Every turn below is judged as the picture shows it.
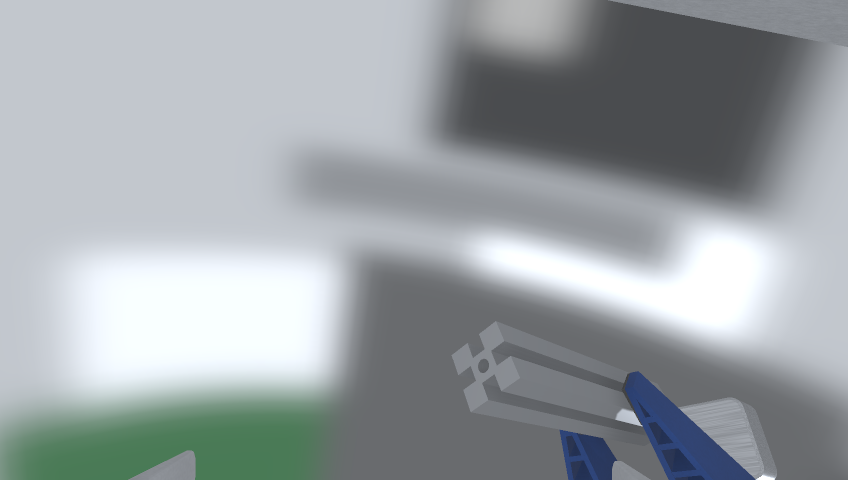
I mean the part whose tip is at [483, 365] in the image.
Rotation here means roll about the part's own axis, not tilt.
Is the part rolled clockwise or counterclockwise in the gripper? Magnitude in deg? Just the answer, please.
Counterclockwise, 18°

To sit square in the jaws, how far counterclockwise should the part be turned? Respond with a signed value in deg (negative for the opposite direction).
-18

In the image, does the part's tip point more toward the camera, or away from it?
Toward
